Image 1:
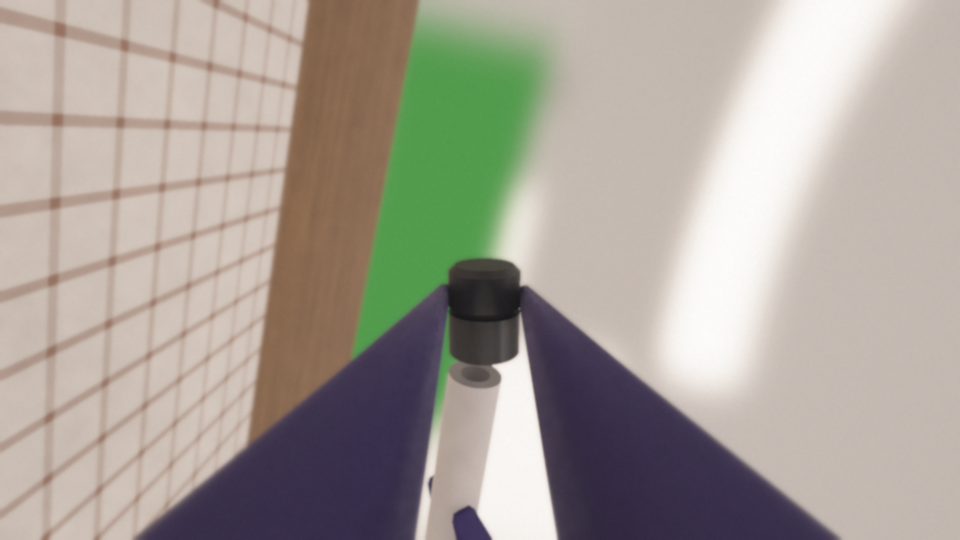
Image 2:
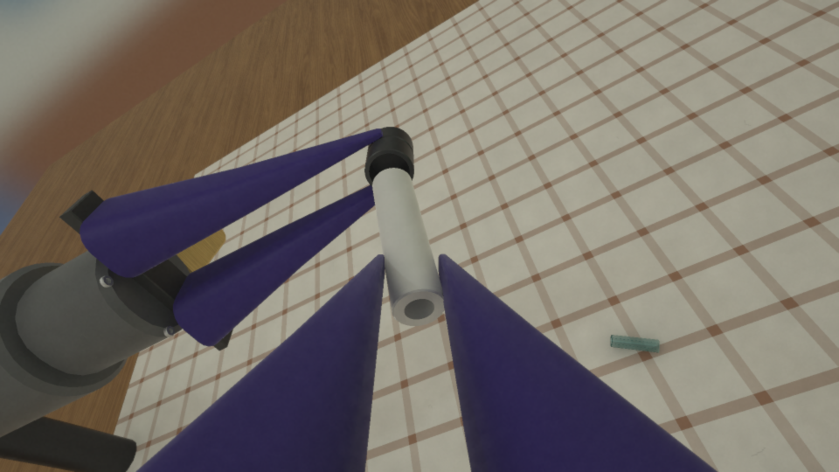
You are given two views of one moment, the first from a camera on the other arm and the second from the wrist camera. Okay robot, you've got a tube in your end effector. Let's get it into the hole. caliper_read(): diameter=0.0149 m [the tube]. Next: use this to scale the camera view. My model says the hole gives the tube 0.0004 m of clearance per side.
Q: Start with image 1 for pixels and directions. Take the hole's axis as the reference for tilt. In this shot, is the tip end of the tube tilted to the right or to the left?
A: It's tilted to the right.
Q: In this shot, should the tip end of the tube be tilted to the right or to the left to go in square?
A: It should be tilted to the left.
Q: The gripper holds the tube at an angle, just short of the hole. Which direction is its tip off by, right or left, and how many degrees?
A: Right, 8 degrees
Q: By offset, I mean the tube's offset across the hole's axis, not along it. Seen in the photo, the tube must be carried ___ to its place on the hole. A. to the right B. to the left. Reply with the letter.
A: A
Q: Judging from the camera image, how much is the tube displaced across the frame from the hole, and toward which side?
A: 2 mm toward the left
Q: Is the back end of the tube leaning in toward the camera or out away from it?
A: away
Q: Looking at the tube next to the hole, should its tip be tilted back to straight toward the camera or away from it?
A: Its tip should be tilted back away from the camera.
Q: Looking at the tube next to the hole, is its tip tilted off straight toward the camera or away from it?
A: Its tip is tilted off toward the camera.
